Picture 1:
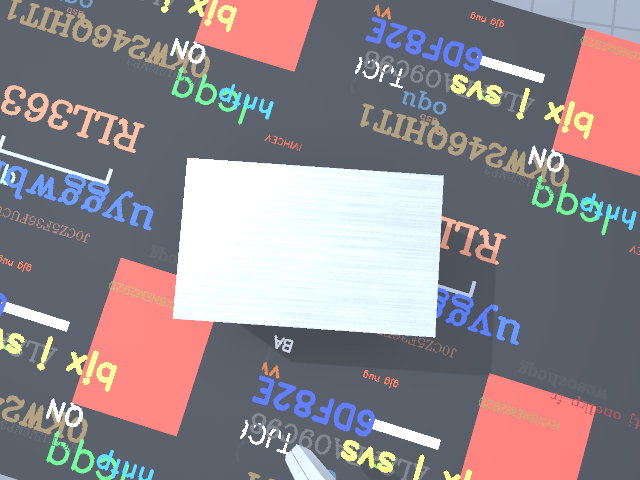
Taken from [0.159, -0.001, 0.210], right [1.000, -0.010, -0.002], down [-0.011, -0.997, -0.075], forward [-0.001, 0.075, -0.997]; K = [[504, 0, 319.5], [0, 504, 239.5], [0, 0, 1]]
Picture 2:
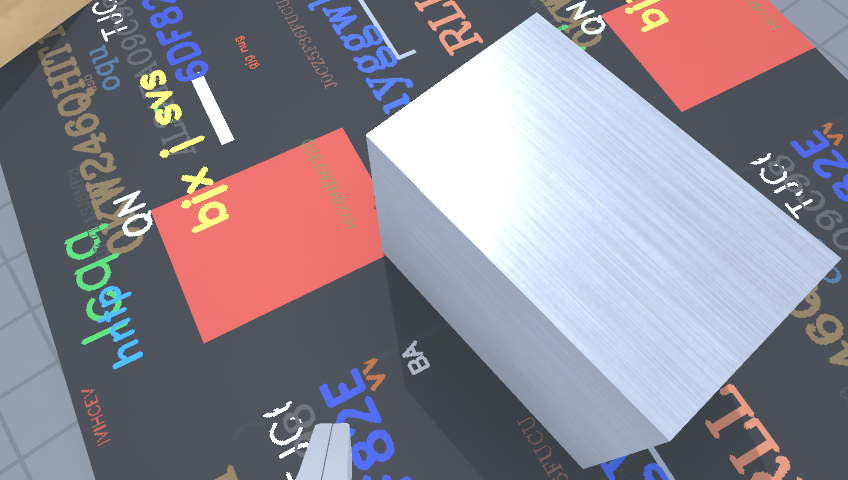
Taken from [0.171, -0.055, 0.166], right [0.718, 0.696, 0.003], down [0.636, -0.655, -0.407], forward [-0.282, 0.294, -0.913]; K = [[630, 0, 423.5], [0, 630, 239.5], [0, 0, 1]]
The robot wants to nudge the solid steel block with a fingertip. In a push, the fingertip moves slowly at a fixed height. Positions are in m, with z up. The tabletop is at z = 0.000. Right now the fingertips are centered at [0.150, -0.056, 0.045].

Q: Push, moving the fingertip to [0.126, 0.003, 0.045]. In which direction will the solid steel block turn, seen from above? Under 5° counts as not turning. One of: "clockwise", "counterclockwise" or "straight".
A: clockwise
